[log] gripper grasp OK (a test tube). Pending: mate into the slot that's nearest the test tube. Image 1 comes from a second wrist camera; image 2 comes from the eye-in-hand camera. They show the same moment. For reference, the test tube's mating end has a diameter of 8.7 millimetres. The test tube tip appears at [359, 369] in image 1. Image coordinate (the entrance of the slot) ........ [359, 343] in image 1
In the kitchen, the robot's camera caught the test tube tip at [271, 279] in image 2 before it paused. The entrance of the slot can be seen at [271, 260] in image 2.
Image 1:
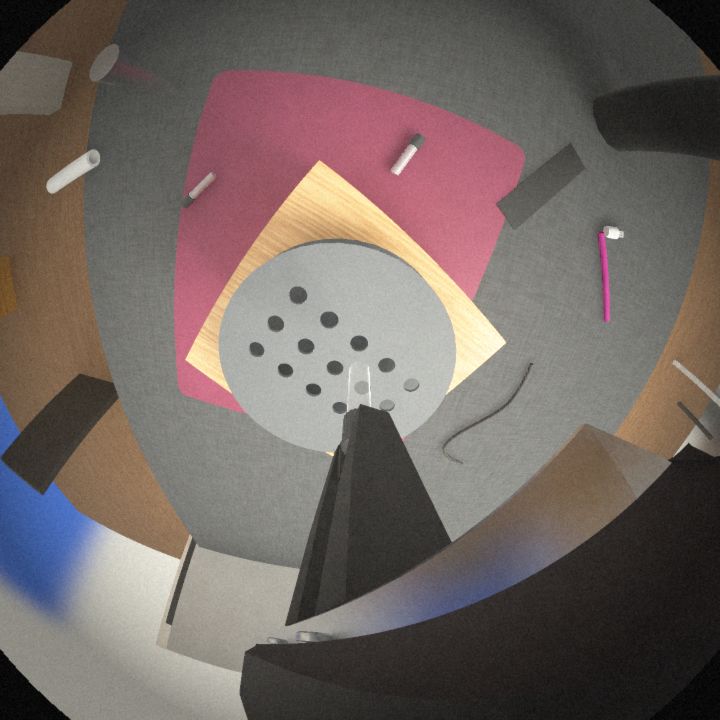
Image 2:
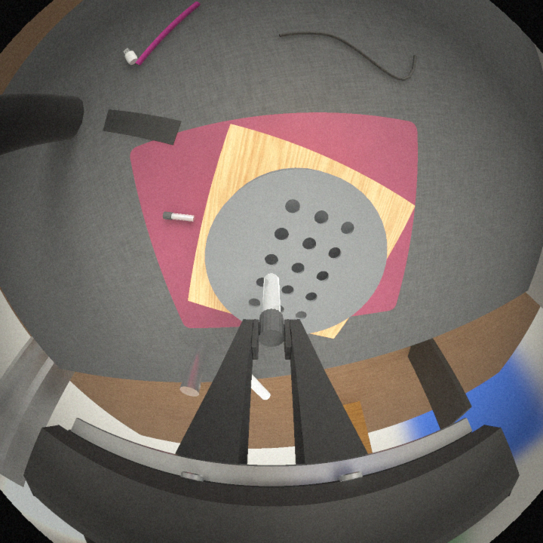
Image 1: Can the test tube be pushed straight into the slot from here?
Yes. It's lined up and straight, so push it straight in.

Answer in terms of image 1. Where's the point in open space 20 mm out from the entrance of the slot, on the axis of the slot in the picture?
[359, 363]

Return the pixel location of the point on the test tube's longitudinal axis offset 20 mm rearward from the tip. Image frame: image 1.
[359, 397]

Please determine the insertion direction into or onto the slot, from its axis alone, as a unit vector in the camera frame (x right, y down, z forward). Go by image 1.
[0.00, -0.50, 0.87]

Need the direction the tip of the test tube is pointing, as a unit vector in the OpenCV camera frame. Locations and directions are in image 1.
[0.00, -0.50, 0.87]

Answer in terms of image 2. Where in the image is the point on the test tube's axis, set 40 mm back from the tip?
[271, 328]

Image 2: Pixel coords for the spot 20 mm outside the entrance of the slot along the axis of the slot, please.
[271, 275]

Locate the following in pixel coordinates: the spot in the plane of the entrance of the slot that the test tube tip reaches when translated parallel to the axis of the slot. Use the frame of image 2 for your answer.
[271, 260]

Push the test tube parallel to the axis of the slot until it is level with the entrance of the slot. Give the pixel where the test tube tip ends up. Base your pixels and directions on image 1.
[359, 343]
